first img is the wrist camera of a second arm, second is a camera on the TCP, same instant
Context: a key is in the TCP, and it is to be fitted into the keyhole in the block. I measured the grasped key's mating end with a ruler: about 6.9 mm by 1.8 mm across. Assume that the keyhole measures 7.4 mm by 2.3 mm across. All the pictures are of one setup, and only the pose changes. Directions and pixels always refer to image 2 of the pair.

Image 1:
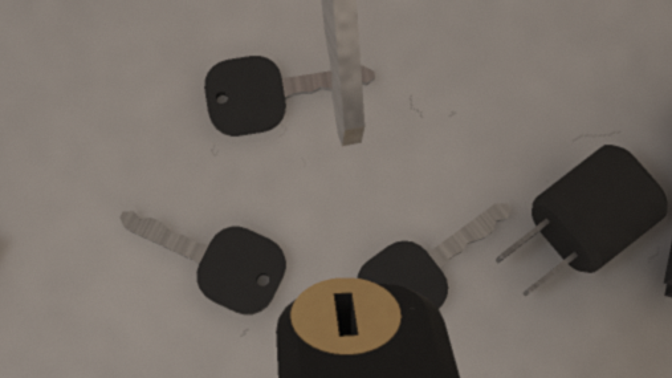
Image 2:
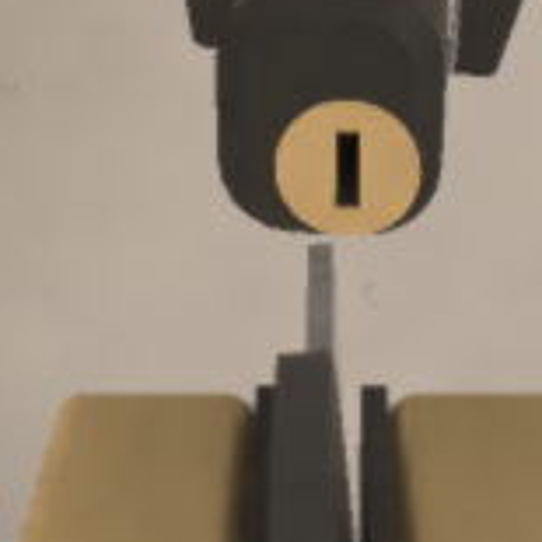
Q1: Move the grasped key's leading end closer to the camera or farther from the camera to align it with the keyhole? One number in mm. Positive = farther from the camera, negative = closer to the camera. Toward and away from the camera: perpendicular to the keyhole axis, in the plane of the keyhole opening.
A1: 1.5
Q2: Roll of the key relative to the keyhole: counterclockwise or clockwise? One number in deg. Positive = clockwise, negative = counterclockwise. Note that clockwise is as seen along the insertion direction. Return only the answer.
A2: -6
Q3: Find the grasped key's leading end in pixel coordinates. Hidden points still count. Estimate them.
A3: (324, 268)

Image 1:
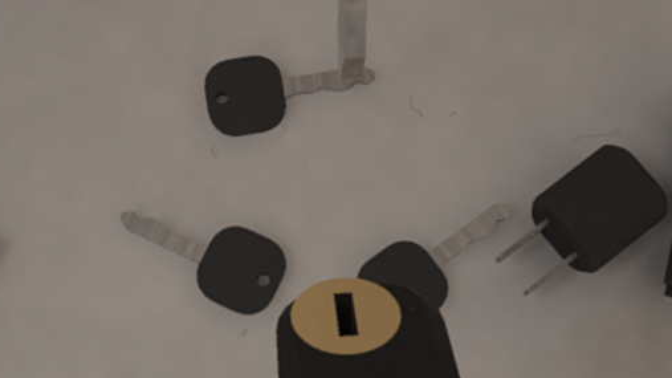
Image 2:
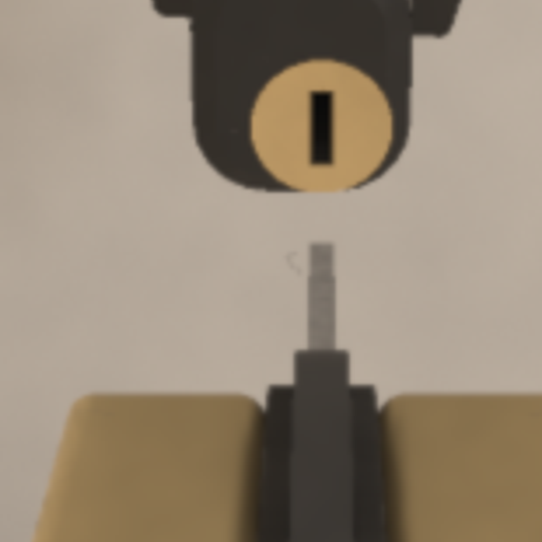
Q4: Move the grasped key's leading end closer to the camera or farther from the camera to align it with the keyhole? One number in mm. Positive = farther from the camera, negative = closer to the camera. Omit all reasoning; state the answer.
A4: 0.0
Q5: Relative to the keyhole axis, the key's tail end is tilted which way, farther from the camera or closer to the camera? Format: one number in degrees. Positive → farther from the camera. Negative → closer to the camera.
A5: 0
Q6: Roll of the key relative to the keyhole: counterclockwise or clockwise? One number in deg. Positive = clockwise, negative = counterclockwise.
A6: 0
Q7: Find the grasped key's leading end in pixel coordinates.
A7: (321, 268)

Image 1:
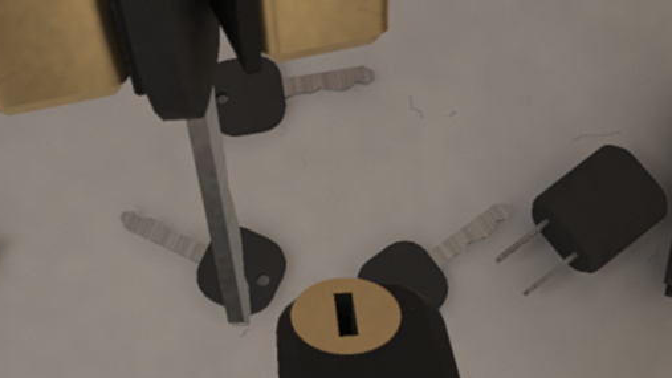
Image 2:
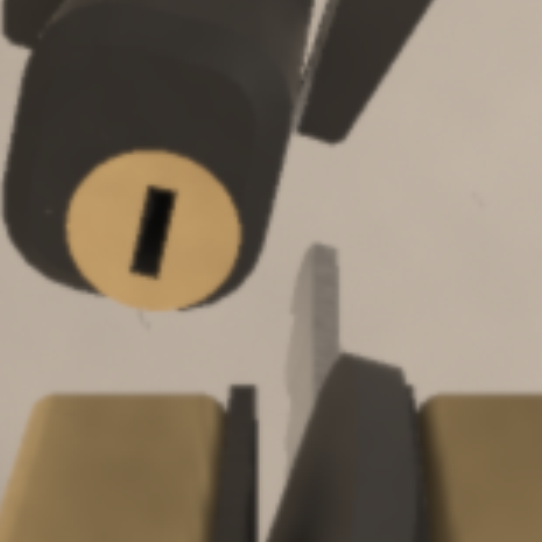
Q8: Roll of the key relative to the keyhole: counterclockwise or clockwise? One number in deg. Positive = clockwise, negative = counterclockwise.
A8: 4
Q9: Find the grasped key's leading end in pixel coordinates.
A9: (312, 268)

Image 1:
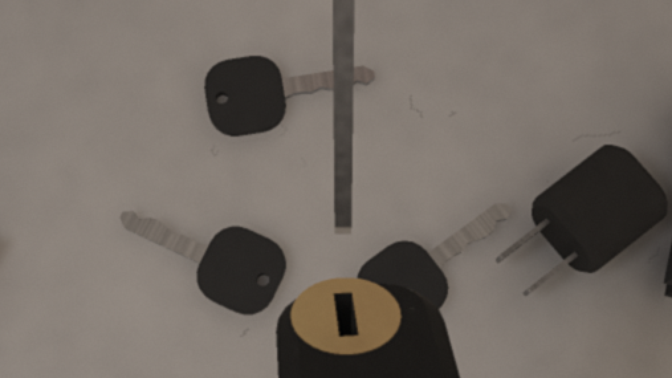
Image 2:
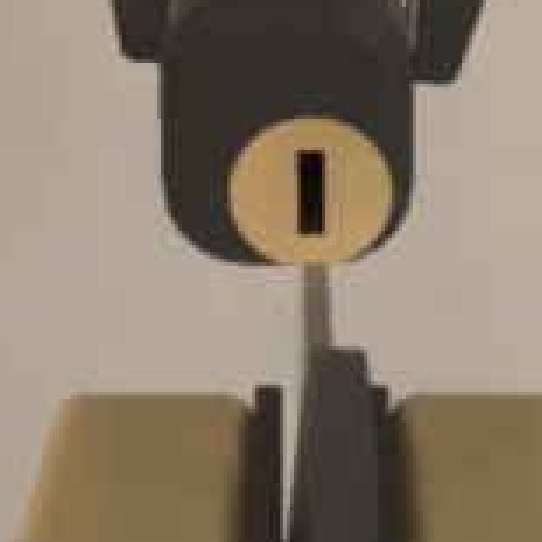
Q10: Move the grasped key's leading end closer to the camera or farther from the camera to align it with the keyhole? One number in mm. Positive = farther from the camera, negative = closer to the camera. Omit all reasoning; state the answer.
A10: -3.7
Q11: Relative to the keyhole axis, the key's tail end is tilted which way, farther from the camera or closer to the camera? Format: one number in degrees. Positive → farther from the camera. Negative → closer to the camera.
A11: -2
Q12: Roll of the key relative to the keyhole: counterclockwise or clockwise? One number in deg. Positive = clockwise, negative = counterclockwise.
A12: 6
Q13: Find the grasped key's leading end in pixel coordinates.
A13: (310, 289)
